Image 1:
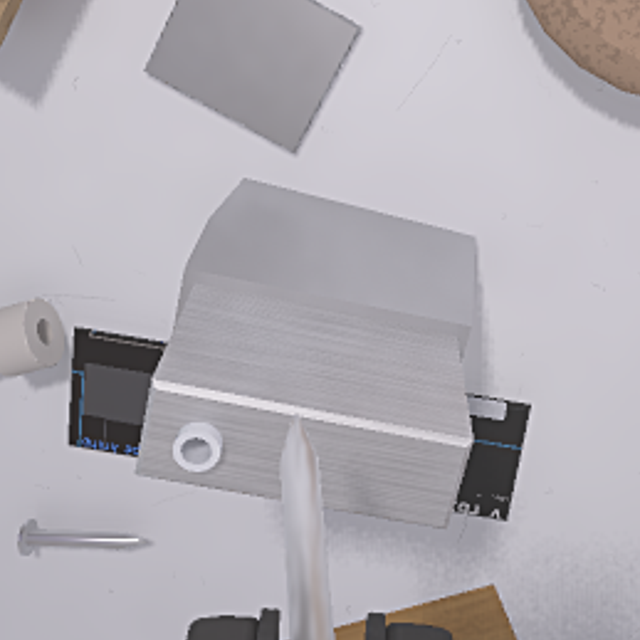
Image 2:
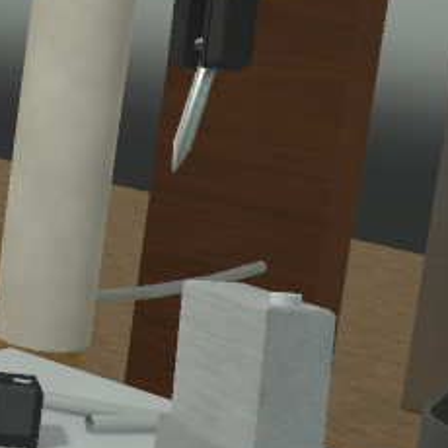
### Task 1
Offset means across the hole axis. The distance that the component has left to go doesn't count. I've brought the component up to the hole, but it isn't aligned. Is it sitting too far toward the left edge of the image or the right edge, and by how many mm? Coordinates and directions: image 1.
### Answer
The right edge, 12.3 mm
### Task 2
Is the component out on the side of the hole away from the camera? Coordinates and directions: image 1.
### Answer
No
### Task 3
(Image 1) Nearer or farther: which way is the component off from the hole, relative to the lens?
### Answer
Nearer
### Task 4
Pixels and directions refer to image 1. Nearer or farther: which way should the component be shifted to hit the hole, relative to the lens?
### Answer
Farther
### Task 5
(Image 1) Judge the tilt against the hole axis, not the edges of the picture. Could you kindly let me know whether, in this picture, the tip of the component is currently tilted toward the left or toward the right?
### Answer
The tip is tilted toward the left.
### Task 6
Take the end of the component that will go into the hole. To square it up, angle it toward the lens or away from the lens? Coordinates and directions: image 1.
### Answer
Away from the lens
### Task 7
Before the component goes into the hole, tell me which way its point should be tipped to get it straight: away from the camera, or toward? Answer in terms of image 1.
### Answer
Away
